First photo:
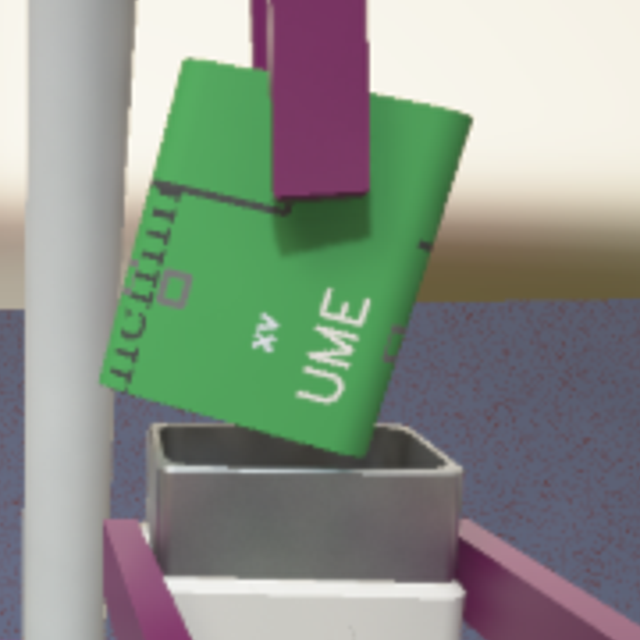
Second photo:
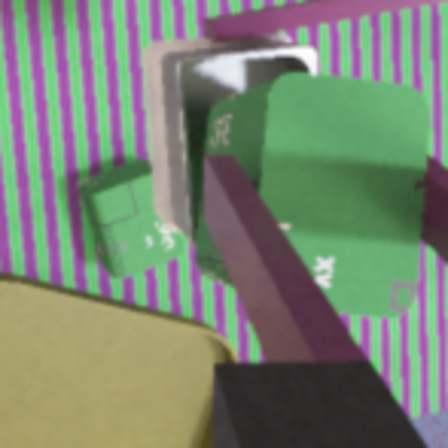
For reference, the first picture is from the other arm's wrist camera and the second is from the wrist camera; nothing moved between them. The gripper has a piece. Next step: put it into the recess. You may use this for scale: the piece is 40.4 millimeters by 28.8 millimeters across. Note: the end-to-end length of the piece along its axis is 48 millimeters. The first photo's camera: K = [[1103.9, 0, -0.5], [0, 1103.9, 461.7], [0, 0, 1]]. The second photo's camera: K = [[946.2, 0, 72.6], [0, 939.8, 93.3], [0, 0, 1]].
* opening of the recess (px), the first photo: [293, 444]
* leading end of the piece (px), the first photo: [234, 410]
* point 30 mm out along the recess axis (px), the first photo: [304, 250]
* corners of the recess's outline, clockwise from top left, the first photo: [156, 423], [402, 426], [457, 470], [166, 466]
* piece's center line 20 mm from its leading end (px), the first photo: [270, 284]
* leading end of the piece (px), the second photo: [265, 193]
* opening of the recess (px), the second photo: [253, 147]
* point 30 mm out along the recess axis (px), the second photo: [302, 176]
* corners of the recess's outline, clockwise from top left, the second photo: [182, 64], [311, 51], [320, 227], [195, 243]
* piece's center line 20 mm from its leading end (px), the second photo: [293, 193]
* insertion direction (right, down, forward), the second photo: [-0.13, -0.13, 0.98]
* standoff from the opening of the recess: 5.5 mm
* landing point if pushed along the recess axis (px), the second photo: [257, 187]
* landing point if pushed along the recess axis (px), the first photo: [232, 444]

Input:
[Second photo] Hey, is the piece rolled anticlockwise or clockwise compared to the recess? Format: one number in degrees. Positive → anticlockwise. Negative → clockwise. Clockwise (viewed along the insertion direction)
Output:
-12.9

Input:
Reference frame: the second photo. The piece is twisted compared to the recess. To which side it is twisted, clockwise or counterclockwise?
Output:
Clockwise

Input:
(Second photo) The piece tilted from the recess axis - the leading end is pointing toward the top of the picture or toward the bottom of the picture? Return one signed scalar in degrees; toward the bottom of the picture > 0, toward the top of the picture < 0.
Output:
13.4

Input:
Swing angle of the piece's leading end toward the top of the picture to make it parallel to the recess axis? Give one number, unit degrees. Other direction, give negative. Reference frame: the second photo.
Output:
13.4

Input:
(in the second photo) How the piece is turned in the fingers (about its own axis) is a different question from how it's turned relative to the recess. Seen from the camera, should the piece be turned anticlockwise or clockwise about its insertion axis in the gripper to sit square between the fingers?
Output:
Anticlockwise

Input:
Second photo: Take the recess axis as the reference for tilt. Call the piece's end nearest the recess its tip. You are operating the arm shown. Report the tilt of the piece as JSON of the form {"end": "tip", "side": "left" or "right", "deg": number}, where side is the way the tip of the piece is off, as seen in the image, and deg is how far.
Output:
{"end": "tip", "side": "right", "deg": 3.1}

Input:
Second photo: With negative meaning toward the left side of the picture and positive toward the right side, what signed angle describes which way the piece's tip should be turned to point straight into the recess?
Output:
-3.1°

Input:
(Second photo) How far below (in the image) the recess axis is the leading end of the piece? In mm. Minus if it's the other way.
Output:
9.3

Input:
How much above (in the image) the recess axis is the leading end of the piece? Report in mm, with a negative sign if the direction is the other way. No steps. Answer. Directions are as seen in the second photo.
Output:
-9.3
